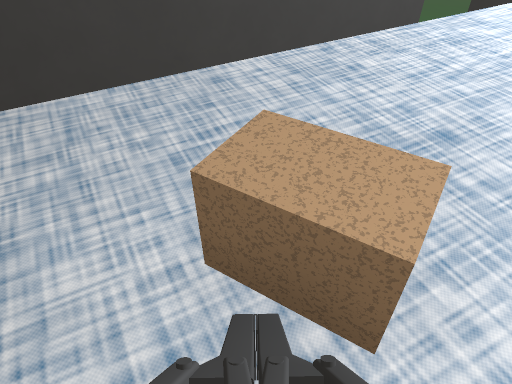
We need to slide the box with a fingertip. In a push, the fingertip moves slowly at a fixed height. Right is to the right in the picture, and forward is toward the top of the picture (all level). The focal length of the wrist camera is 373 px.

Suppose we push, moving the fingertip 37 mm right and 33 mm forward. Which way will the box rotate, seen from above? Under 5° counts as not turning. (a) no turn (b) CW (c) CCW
c

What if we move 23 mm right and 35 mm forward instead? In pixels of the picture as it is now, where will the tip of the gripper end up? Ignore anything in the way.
(303, 268)

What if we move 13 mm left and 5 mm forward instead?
(224, 325)

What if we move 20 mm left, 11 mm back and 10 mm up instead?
(203, 350)

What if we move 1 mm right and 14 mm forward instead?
(257, 306)
